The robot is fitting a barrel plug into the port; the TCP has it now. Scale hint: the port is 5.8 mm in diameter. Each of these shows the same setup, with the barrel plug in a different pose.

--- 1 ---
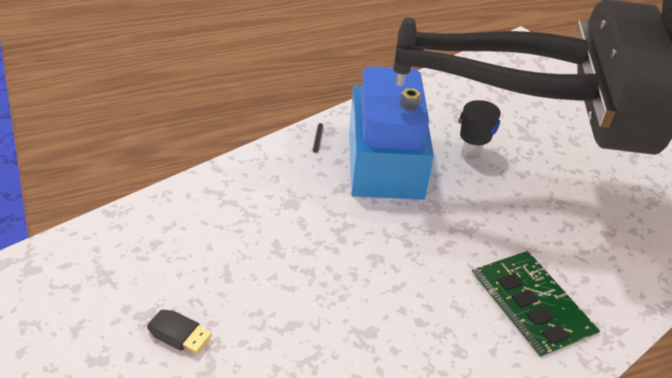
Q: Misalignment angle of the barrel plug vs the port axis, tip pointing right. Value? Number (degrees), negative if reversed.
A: 0
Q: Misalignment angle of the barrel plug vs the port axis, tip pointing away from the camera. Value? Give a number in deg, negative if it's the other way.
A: 2
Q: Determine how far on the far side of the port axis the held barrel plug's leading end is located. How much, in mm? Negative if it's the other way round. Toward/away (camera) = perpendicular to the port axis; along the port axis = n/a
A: -5.8
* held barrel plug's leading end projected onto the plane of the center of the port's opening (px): x=397, y=96
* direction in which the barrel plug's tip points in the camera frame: [-0.07, 0.72, 0.69]

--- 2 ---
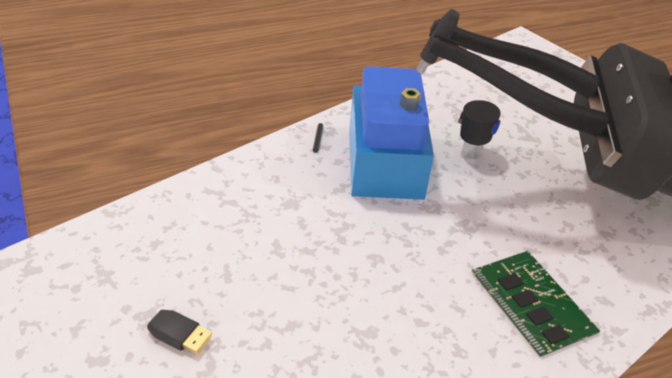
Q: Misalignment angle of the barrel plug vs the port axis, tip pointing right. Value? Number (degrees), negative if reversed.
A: -18
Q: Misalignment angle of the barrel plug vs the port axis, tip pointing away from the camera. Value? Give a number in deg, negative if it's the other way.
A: 1
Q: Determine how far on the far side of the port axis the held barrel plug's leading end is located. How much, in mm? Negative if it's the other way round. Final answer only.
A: 0.7
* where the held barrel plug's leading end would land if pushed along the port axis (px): x=416, y=93
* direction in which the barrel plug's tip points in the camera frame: [-0.37, 0.65, 0.66]

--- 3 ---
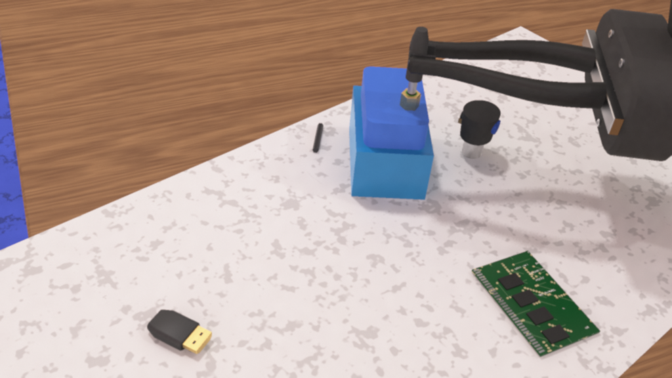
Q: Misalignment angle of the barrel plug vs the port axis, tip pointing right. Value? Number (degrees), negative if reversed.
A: 0
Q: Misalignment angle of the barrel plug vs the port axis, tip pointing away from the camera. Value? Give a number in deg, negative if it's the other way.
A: 0
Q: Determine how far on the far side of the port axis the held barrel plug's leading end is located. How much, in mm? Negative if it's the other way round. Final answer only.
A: 0.0
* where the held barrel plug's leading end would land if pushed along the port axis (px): x=411, y=93
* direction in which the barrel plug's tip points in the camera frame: [-0.07, 0.75, 0.66]

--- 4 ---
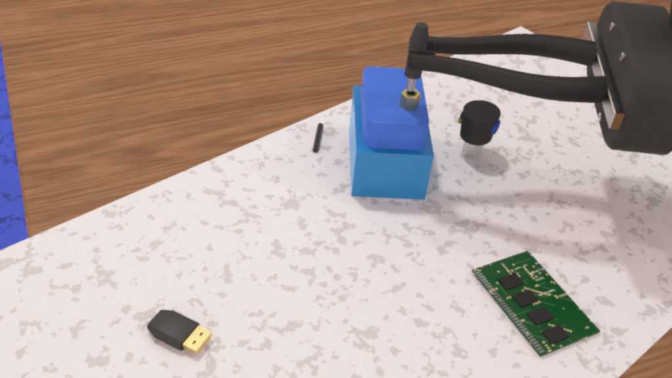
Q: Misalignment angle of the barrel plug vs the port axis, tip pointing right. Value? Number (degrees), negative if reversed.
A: -1
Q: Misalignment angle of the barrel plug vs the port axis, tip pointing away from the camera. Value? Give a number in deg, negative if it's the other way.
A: -2
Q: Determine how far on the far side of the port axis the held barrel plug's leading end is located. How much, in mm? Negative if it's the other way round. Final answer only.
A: -1.1
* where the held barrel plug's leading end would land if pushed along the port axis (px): x=409, y=93
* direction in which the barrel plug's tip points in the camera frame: [-0.10, 0.76, 0.64]

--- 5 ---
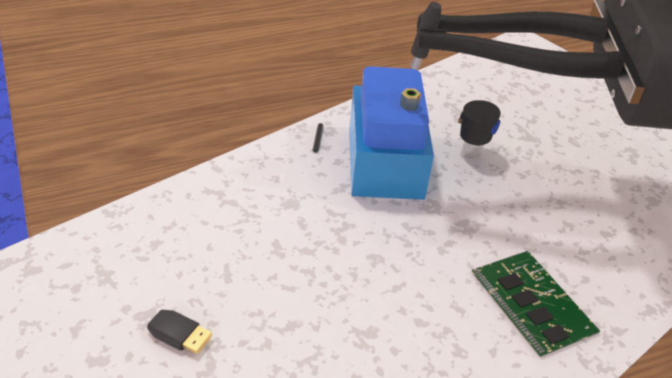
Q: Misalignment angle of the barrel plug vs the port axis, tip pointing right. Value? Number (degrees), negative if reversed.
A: -8
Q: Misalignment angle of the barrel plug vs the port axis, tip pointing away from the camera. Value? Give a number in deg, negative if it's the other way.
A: 4
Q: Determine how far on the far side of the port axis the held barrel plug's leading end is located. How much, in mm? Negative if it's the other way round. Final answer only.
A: -0.9
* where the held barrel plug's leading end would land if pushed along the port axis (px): x=409, y=93
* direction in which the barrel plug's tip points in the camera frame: [-0.20, 0.67, 0.71]

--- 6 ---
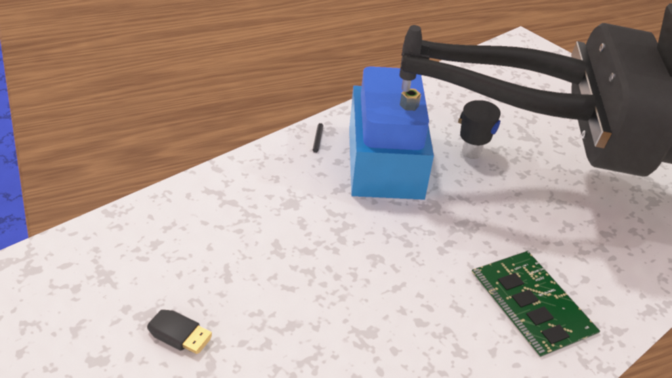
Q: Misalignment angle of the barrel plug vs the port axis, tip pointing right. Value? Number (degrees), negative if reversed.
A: 0
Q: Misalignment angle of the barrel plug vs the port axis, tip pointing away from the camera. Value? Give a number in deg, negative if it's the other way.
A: 3
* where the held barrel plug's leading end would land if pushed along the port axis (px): x=405, y=92
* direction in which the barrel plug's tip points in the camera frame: [-0.06, 0.72, 0.70]
